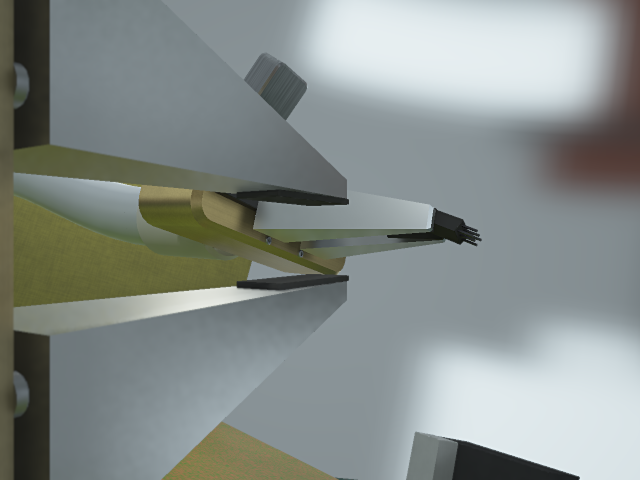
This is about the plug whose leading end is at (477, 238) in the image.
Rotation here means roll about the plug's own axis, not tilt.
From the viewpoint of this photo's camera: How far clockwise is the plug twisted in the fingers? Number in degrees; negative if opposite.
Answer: 21

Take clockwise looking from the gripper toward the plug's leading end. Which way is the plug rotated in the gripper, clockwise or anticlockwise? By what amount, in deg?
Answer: Anticlockwise, 21°
